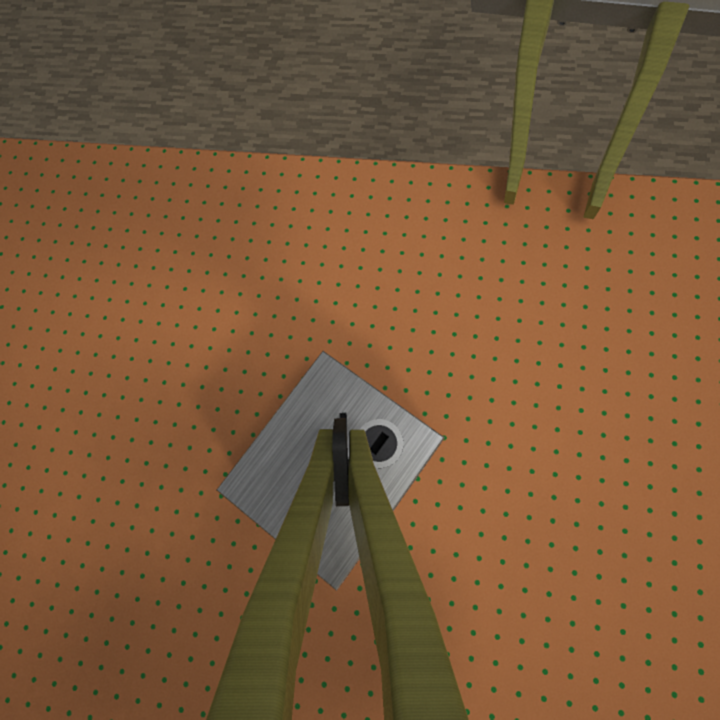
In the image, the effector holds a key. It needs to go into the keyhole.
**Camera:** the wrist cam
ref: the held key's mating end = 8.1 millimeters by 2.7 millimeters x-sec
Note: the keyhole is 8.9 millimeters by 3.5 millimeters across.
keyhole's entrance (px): (379, 443)
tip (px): (343, 420)
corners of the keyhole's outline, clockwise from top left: (382, 431), (389, 436), (375, 455), (368, 450)
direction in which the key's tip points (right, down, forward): [-0.02, -0.15, 0.99]
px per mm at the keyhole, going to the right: 2.6
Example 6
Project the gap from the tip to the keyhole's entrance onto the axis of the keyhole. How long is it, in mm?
Can't tell exactly when looking along the axis: probably 0 to 9 mm. A look from the side would help.
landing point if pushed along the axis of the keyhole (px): (344, 421)
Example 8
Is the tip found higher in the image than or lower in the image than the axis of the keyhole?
higher
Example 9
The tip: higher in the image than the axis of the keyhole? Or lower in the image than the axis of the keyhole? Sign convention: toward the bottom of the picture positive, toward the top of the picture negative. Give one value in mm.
-8.7
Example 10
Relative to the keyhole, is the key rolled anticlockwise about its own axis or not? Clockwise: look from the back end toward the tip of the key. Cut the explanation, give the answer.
yes
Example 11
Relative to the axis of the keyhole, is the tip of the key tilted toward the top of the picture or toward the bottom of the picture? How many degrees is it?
up, 22°
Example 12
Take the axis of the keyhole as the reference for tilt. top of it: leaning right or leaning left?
right
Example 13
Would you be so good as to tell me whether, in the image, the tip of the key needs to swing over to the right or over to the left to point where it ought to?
It needs to swing 6° over to the right.
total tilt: 23°
